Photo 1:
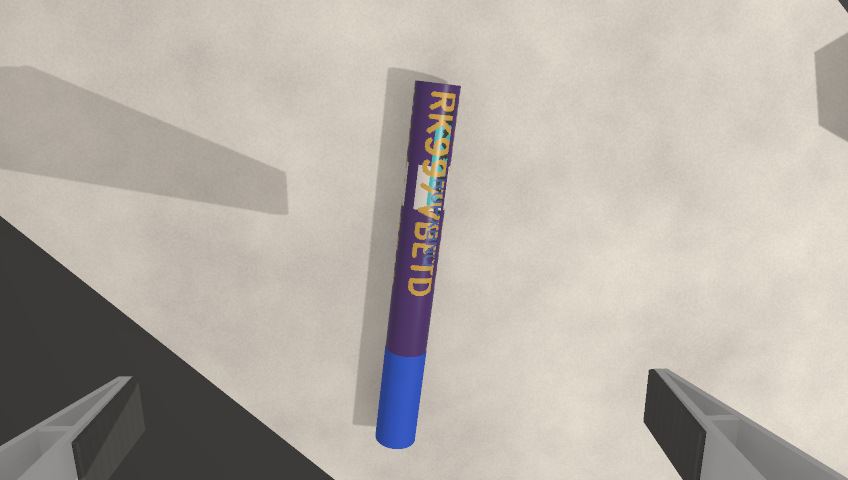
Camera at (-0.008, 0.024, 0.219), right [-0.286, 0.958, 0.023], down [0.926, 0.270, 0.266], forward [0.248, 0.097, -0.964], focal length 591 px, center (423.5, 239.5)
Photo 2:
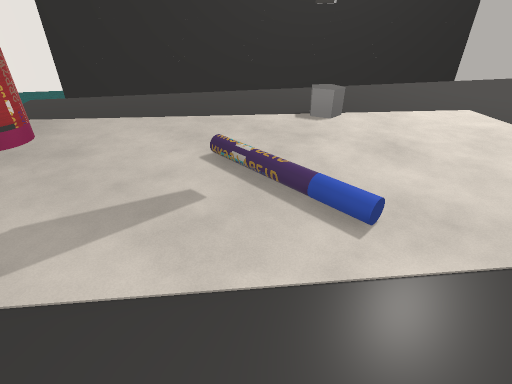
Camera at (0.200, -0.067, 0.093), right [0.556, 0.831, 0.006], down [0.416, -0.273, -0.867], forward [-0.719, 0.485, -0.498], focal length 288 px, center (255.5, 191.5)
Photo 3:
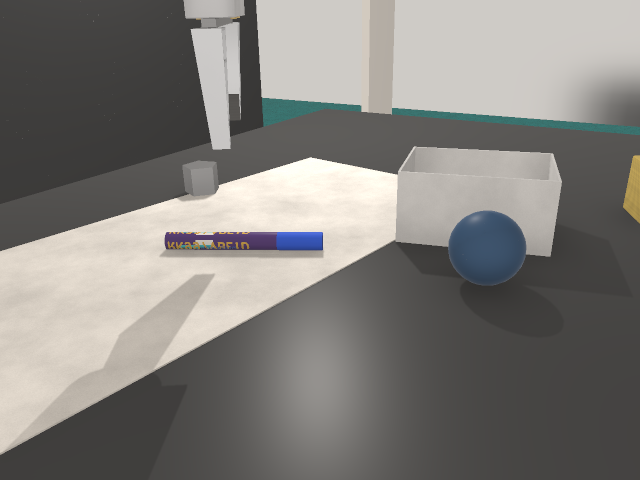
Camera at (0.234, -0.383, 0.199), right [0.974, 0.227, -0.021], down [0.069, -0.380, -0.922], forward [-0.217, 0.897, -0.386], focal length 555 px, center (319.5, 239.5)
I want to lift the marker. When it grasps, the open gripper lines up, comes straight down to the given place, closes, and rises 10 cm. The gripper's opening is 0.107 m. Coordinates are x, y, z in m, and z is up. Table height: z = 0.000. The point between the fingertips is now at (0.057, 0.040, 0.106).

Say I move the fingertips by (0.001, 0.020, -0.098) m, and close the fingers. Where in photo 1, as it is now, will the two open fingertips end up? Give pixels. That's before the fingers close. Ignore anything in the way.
(308, 278) and (593, 275)

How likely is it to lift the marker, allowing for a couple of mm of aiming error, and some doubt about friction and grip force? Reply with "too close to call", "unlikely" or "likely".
too close to call

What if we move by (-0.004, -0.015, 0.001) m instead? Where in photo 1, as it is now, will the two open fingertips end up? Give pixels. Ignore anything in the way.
(70, 374) and (589, 366)

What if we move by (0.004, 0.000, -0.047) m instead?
(211, 326) and (579, 322)

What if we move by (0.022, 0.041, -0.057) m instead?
(336, 398) and (667, 393)

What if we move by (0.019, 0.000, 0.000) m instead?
(127, 478) and (612, 469)

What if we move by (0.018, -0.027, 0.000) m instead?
(2, 445) and (501, 436)

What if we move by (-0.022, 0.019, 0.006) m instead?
(245, 345) and (788, 338)
